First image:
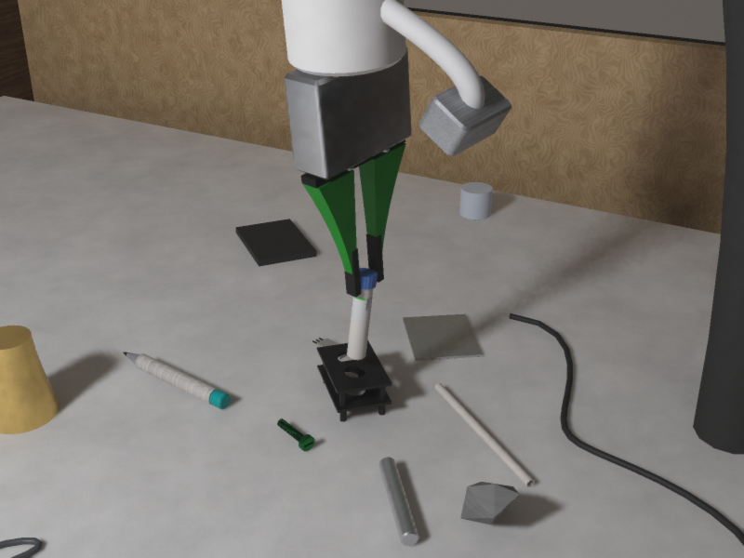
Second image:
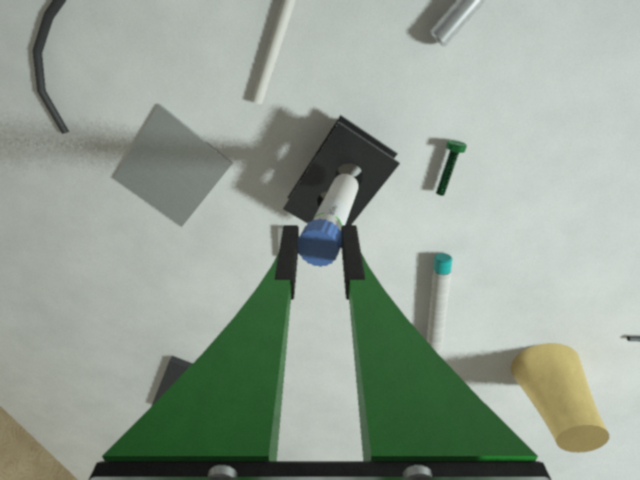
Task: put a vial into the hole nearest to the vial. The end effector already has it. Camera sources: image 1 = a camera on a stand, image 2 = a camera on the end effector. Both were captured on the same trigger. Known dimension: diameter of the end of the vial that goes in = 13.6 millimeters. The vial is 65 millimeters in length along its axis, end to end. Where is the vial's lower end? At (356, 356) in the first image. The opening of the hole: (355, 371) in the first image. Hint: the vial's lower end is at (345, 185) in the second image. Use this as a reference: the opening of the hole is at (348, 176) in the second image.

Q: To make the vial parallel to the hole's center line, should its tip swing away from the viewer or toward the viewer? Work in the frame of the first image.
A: Away
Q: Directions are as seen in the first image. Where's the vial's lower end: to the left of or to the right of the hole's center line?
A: Right
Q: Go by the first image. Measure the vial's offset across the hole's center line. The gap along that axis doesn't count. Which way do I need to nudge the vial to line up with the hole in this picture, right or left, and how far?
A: Left, 1 mm
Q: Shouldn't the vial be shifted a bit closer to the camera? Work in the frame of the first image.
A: Yes
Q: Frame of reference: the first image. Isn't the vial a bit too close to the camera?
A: No
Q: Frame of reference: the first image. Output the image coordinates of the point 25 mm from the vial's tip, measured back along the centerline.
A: (359, 324)
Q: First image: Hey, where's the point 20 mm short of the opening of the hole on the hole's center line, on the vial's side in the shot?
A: (354, 347)
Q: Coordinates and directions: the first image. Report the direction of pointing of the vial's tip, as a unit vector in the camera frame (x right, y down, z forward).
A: [-0.10, 0.92, 0.37]
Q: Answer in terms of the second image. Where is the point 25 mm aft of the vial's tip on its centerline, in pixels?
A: (336, 205)
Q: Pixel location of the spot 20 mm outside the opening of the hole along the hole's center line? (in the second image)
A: (347, 191)
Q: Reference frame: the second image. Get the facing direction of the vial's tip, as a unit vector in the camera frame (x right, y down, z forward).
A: [0.23, -0.50, 0.83]
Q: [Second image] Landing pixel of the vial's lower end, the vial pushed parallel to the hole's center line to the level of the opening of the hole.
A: (346, 176)
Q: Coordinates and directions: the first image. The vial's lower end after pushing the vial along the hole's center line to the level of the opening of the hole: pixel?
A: (356, 370)
